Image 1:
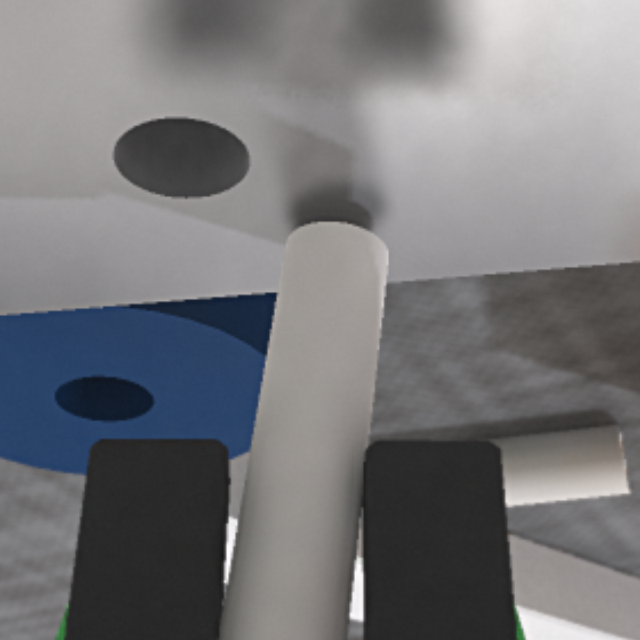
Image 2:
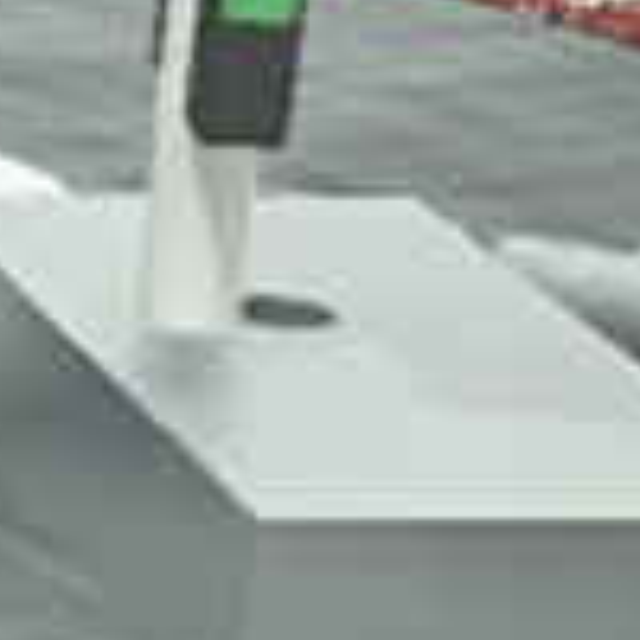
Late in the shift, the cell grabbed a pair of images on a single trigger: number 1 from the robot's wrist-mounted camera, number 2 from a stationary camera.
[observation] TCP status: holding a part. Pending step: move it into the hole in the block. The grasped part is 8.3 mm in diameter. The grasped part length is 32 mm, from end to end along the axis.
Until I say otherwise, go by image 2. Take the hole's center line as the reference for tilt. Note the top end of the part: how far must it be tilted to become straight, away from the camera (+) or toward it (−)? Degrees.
-7°
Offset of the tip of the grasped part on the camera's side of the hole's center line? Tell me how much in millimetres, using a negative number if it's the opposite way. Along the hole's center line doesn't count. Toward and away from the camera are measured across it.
13
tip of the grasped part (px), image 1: (337, 251)
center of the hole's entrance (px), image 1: (182, 159)
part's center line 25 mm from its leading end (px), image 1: (291, 575)
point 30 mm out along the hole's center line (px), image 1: (139, 575)
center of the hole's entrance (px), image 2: (277, 312)
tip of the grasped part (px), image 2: (186, 324)
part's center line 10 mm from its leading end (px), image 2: (200, 200)
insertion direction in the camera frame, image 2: [-0.05, 0.92, 0.40]
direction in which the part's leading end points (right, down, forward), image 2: [-0.05, 0.96, 0.28]
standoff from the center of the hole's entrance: 2 mm
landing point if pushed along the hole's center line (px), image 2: (184, 346)
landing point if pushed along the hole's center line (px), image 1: (337, 230)
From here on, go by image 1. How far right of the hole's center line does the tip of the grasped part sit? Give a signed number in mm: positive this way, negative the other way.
12
